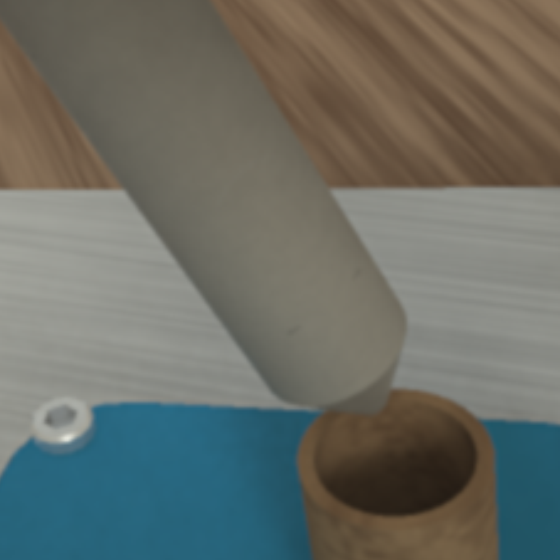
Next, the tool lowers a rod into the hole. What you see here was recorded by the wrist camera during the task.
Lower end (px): (372, 403)
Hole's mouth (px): (394, 455)
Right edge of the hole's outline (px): (476, 450)
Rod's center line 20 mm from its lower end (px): (257, 232)
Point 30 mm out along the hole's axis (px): (362, 133)
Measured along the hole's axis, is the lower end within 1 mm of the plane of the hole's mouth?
Yes
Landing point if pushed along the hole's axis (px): (373, 408)
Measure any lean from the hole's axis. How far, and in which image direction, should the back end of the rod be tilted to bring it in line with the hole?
20° to the right
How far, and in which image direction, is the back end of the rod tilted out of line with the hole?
20° to the left
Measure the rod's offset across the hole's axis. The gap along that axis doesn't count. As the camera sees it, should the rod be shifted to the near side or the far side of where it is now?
the near side
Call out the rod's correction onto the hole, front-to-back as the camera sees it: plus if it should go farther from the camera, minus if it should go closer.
-5 mm
